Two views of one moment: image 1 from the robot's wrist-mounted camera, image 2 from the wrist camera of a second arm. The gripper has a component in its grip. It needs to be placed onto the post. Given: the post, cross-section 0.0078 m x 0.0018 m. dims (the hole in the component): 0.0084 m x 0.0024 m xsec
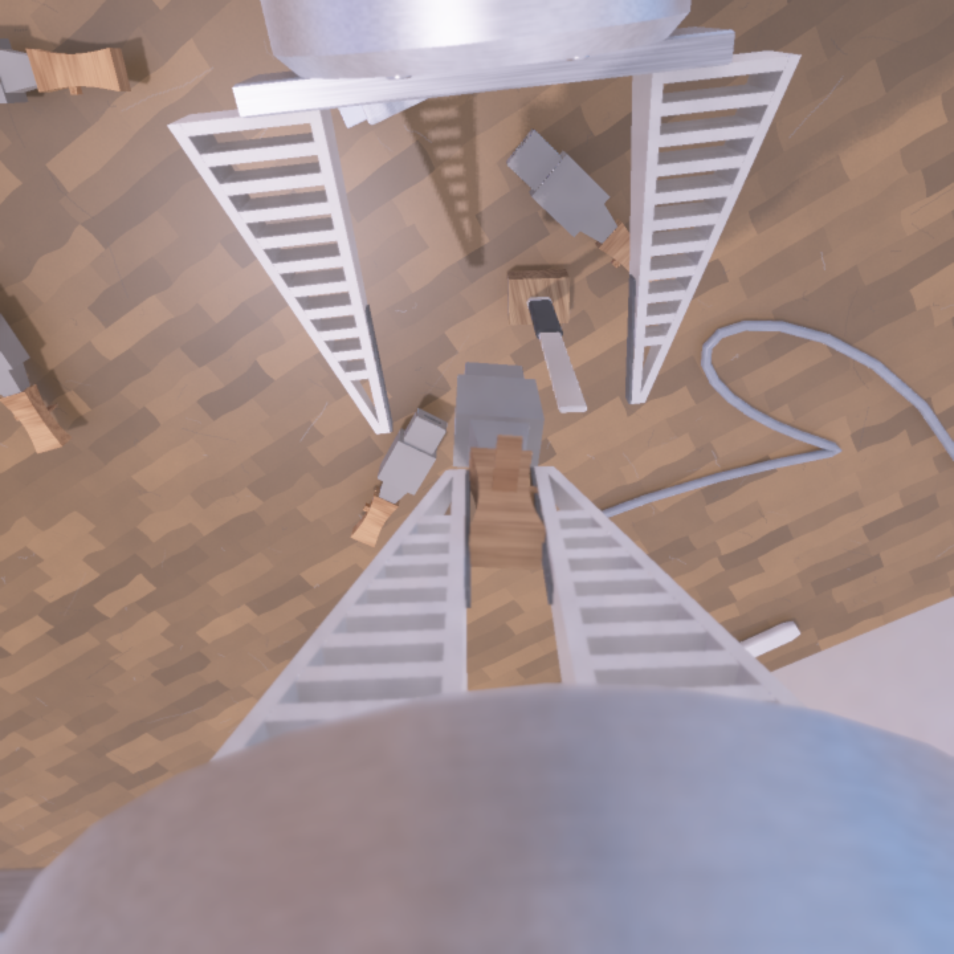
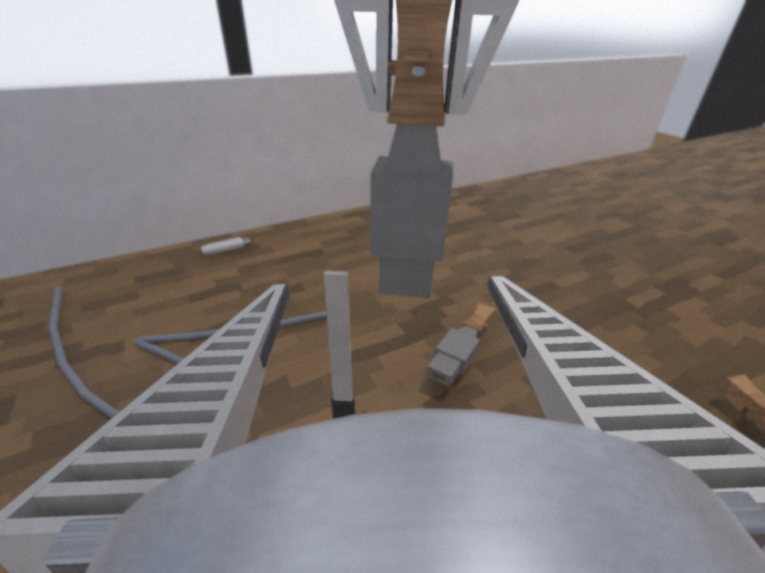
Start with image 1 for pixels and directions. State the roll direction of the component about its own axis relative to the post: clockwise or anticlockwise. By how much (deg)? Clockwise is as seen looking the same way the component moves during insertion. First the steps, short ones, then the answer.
Across its leading end, its midline runs from (464, 377) to (520, 381)
Matched to the post, that would run from (464, 380) to (520, 378)
So it's rolled about 6° clockwise
Answer: 6 degrees clockwise

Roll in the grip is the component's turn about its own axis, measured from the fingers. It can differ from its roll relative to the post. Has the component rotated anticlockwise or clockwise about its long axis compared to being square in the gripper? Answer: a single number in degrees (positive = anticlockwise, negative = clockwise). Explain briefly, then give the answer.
Across its leading end, its midline runs from (464, 377) to (520, 381)
Square in the fingers, that would run from (464, 380) to (520, 378)
So it's rolled about 6° clockwise
Answer: -6

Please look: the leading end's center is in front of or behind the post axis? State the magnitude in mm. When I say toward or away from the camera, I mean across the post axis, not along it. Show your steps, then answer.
Image 1: leading end at (492, 379), post at (573, 409)
Image 2: leading end at (405, 287), post at (335, 272)
Let g be the gap along the axis, d the offset away from image 1's camera, and s the offset to the right in image 1
s ≈ -19.6 mm
In image 1 it looks -14.2 mm out along the axis: 0.45 g + 0.89 d + 0.1 s = -14.2
In image 2 it looks -5.6 mm out along the axis: 0.84 g + 0.55 d - 0.02 s = -5.6
Solving: g = 2.8 mm, d = -15.2 mm
Answer: 15.2 mm in front
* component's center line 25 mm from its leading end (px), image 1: (495, 421)
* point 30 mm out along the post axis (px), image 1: (590, 463)
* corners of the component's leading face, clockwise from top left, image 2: (382, 276), (431, 281), (430, 299), (377, 293)
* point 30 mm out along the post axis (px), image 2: (330, 181)
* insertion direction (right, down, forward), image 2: [-0.02, 0.81, 0.58]
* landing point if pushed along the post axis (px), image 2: (404, 295)
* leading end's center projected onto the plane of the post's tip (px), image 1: (492, 375)

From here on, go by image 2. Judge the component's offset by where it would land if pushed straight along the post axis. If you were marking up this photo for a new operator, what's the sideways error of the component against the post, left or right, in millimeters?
Right, 21.3 mm

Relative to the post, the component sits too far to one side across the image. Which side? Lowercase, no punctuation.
right
